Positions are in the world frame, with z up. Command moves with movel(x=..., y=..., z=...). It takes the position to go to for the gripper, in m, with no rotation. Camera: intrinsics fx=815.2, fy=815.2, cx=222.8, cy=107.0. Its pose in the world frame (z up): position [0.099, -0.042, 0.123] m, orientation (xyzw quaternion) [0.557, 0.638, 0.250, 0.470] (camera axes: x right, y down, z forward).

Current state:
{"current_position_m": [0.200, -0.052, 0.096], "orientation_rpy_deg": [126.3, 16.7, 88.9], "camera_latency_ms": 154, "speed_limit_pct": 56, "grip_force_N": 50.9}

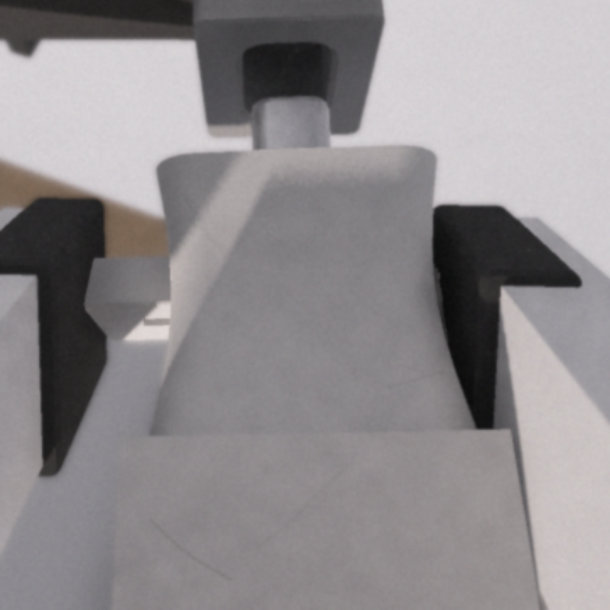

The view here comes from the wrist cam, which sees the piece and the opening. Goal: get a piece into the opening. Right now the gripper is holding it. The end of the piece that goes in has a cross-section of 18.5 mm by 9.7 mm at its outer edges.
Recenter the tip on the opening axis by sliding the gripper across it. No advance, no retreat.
movel(x=0.202, y=-0.052, z=0.096)
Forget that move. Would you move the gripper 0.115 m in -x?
movel(x=0.085, y=-0.052, z=0.096)
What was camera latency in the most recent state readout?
154 ms
